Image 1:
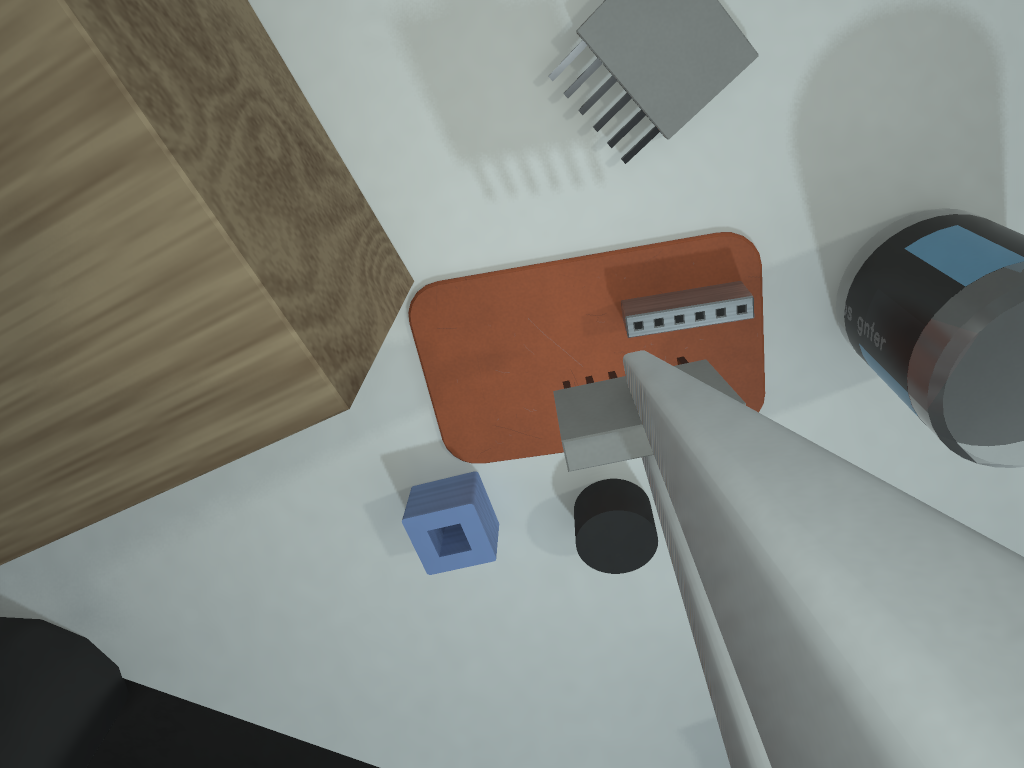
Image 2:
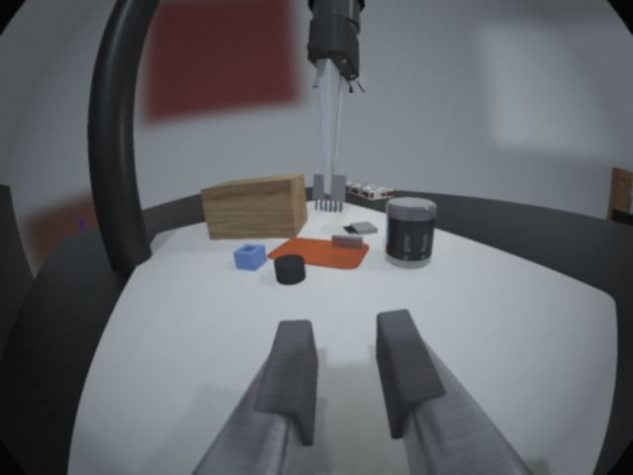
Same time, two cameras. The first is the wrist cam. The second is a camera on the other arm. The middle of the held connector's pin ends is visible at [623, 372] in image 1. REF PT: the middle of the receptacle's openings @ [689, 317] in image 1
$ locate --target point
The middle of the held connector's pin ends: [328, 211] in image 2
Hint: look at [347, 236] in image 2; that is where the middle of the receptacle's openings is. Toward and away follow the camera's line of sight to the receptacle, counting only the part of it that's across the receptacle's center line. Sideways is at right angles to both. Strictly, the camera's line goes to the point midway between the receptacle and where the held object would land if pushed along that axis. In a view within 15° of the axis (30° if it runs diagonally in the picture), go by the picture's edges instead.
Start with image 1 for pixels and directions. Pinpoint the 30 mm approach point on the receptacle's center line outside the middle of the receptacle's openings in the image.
[716, 372]

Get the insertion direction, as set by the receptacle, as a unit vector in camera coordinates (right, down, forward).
[0.04, -0.46, 0.88]

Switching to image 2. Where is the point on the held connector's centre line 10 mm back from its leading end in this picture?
[328, 201]

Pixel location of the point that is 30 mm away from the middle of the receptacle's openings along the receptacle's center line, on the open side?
[346, 206]

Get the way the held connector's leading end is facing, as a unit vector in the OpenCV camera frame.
[-0.04, 0.97, 0.25]

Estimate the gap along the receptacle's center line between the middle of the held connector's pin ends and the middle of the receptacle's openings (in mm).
25

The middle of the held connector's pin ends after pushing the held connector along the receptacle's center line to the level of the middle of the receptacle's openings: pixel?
[329, 235]

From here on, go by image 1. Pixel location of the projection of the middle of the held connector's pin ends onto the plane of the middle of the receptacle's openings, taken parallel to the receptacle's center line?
[613, 327]

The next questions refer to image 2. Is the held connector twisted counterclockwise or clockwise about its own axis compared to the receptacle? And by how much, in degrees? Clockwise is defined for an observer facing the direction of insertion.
2 degrees counterclockwise

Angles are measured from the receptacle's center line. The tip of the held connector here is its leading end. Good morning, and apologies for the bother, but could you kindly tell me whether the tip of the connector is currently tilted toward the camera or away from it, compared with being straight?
Toward

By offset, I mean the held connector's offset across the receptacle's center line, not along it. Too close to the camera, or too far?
Too far.
